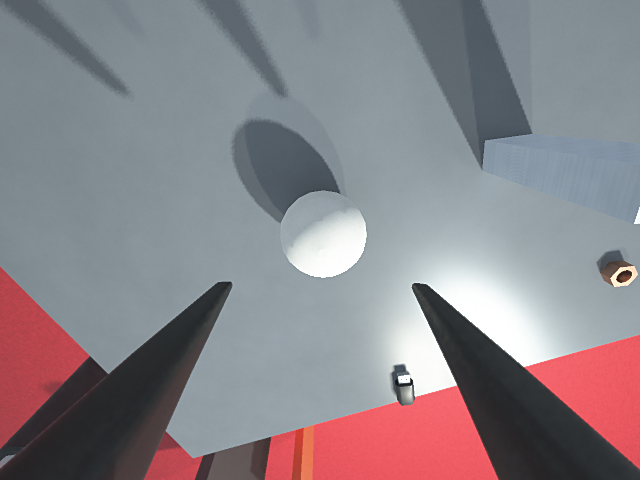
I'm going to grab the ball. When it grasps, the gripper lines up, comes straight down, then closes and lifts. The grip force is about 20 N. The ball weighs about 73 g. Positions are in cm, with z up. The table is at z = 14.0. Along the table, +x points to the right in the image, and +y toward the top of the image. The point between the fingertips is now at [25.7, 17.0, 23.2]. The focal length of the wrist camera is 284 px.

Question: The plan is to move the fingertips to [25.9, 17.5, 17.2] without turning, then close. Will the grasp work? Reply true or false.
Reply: true
